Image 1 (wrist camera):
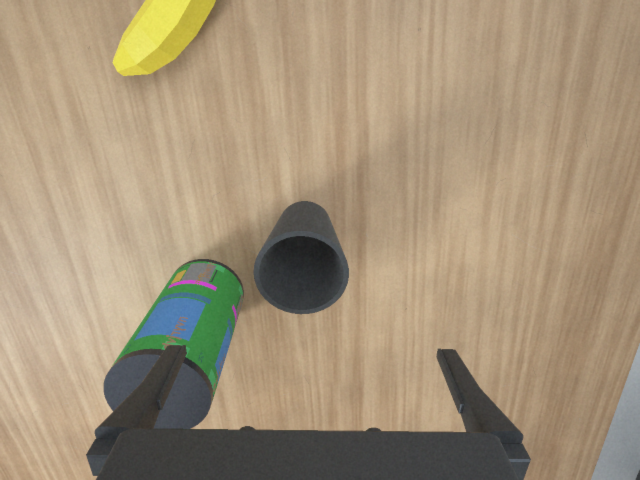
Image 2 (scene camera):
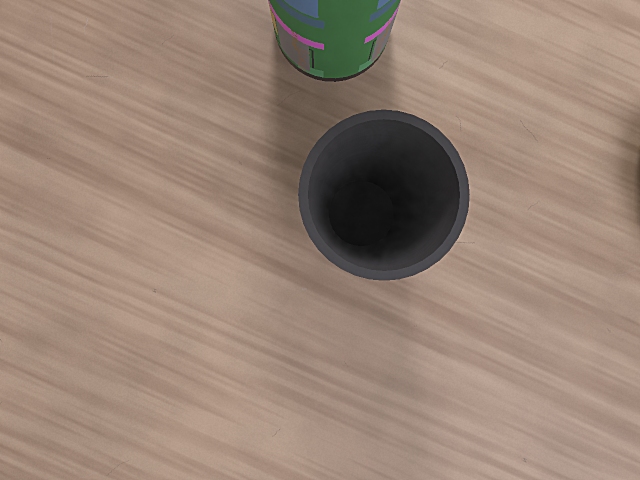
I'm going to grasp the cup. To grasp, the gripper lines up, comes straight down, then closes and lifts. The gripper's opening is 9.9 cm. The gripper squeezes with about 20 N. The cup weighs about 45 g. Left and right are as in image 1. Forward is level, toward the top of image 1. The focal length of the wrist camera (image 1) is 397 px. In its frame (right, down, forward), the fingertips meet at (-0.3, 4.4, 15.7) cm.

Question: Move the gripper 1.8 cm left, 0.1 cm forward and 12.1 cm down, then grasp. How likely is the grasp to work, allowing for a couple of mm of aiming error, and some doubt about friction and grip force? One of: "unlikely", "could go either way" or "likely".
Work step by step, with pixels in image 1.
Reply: Open fingertips: (213, 227) and (360, 229)
Their height above the table: 6.1 cm
Way in: clear.
The fingers overlap it by 2.2 cm from their tips.
They meet a corner or a slope.
That's too steep for friction to hold.
Answer: unlikely
